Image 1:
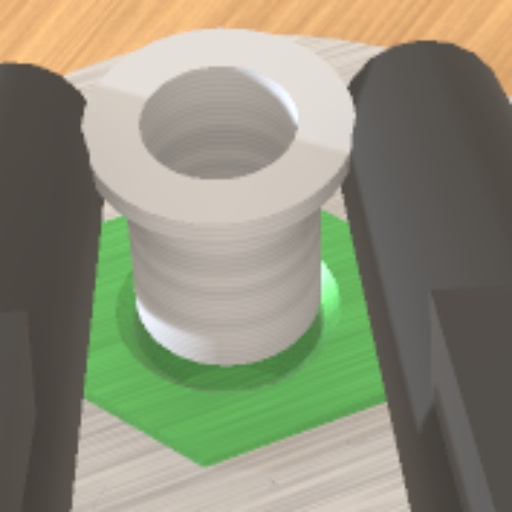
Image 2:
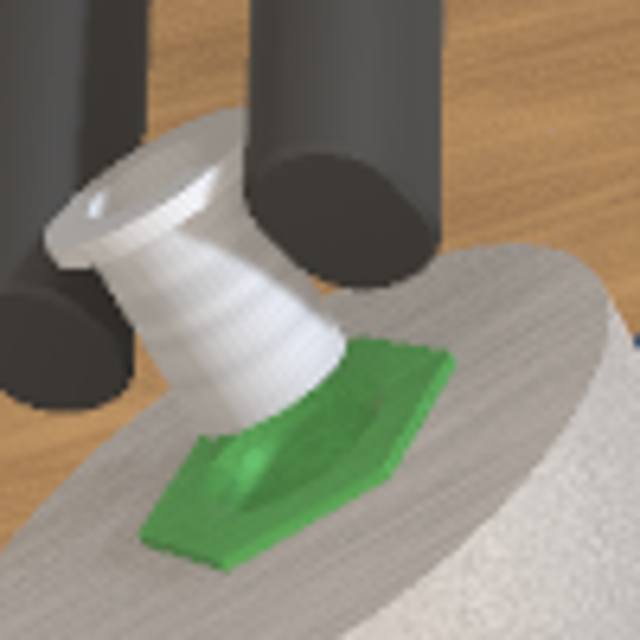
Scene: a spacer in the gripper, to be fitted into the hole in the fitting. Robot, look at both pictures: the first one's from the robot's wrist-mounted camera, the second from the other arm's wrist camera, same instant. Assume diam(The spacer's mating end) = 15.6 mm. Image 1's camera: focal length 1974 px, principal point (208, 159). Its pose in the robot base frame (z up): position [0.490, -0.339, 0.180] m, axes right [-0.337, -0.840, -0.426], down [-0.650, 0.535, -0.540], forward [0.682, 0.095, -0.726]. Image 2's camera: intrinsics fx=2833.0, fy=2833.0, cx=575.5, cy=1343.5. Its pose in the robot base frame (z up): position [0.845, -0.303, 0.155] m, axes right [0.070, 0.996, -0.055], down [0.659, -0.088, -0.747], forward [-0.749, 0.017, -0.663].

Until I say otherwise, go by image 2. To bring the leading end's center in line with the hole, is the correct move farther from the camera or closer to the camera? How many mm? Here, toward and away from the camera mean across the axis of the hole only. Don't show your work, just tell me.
2.3 mm closer

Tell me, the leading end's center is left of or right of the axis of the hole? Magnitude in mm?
1.3 mm right

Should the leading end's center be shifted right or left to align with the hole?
left

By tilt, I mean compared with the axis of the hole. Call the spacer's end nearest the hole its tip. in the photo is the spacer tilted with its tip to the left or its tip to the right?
left

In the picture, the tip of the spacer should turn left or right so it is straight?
right

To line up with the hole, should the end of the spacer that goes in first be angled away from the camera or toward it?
away

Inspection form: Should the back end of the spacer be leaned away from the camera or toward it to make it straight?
The back end should be leaned 3.0° toward the camera.
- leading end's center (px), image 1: (228, 291)
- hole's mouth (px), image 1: (227, 306)
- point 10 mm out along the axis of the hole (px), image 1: (223, 224)
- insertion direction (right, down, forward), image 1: [0.04, 0.73, 0.68]
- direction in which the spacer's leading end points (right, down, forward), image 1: [0.04, 0.69, 0.73]
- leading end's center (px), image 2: (270, 385)
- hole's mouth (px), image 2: (291, 444)
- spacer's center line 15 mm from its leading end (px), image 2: (181, 234)
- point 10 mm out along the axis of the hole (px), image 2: (231, 350)
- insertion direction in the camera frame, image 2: [0.46, 0.62, 0.63]
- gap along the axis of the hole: 4.7 mm
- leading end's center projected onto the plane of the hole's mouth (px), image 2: (297, 427)
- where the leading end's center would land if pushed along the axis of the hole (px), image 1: (230, 328)
